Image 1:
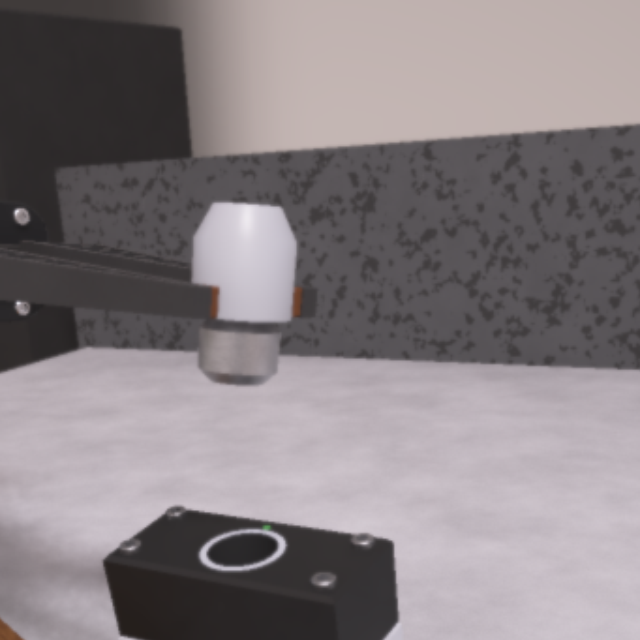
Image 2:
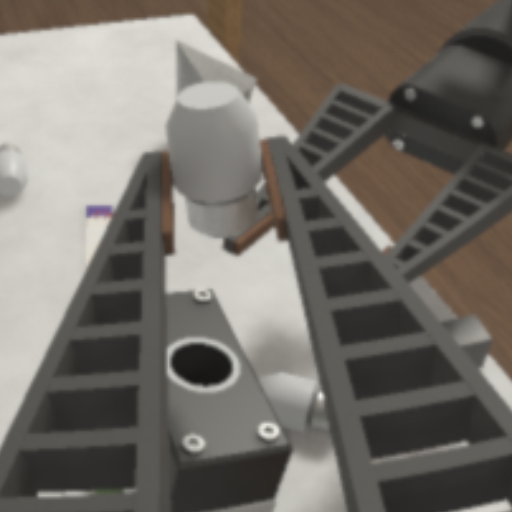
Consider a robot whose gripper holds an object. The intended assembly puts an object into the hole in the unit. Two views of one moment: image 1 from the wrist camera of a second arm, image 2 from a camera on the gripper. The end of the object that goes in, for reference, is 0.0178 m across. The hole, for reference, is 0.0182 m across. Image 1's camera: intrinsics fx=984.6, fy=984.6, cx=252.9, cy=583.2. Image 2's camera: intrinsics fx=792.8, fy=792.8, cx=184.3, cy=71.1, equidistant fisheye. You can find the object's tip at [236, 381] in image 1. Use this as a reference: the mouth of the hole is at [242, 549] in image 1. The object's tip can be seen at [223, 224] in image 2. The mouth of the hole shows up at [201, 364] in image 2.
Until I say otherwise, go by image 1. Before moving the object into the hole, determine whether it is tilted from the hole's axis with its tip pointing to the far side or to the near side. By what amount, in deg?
near side, 9°

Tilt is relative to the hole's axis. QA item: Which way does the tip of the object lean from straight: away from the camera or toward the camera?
The tip leans 9° toward the camera.

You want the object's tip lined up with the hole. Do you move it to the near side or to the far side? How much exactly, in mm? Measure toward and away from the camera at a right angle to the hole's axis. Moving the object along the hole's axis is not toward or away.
far side, 5 mm

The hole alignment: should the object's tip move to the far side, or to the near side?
far side

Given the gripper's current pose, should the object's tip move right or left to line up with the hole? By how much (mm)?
left, 4 mm

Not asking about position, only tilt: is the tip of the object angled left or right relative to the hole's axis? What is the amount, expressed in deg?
left, 12°
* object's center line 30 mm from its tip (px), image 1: [245, 238]
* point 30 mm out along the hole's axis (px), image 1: [225, 436]
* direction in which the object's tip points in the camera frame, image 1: [-0.07, 0.94, 0.34]
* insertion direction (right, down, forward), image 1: [0.13, 0.86, 0.49]
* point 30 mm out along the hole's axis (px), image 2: [218, 283]
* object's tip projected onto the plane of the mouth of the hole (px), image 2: [199, 348]
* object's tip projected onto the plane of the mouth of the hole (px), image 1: [261, 555]

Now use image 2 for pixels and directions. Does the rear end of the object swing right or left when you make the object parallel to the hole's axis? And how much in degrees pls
right, 15°

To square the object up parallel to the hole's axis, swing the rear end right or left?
right

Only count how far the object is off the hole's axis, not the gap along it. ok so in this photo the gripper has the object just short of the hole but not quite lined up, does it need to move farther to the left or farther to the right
farther to the right

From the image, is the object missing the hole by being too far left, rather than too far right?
Yes
